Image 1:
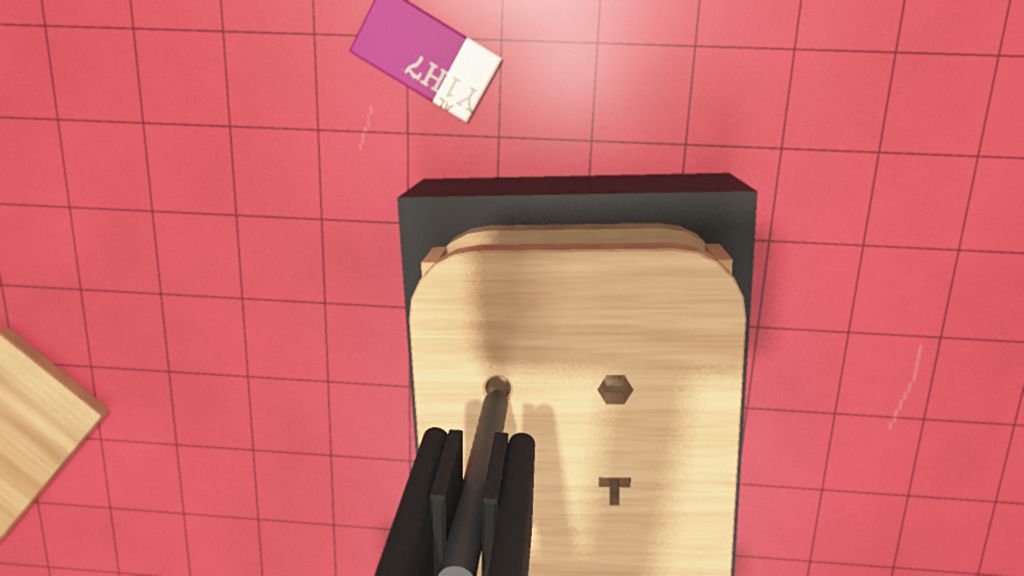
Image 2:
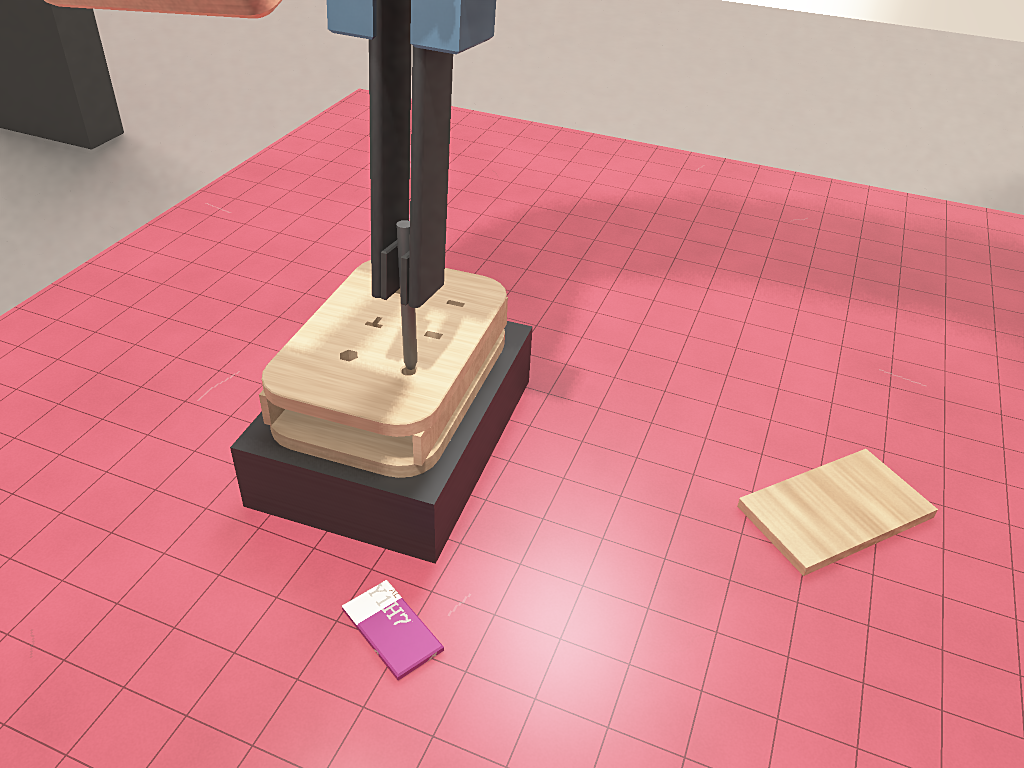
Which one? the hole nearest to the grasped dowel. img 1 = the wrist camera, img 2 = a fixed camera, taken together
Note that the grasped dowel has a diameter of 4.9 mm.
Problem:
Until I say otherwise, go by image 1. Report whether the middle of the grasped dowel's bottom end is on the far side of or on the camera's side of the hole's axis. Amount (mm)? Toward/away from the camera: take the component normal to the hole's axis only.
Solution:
Far side, 1.6 mm

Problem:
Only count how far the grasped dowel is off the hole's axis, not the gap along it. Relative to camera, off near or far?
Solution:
Far

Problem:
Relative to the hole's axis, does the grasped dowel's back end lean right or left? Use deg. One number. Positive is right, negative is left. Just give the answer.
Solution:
0

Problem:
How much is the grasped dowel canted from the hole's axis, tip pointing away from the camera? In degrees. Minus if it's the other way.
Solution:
0
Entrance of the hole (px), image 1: [497, 389]
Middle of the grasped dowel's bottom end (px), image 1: [497, 396]
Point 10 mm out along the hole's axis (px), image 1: [492, 410]
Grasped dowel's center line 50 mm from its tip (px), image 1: [463, 550]
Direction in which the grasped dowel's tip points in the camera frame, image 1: [0.08, -0.28, 0.96]
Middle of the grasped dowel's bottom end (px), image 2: [410, 367]
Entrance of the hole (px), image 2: [408, 370]
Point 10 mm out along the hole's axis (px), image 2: [407, 347]
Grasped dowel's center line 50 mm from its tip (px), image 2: [405, 242]
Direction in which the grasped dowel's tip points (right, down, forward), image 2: [-0.03, 0.79, 0.62]
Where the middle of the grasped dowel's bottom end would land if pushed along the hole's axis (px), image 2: [410, 367]
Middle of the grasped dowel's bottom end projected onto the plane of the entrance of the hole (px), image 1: [497, 396]

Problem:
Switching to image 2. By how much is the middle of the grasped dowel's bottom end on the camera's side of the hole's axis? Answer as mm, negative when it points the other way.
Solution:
-1.4

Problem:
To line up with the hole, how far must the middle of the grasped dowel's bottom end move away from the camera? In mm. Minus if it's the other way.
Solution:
-1.4
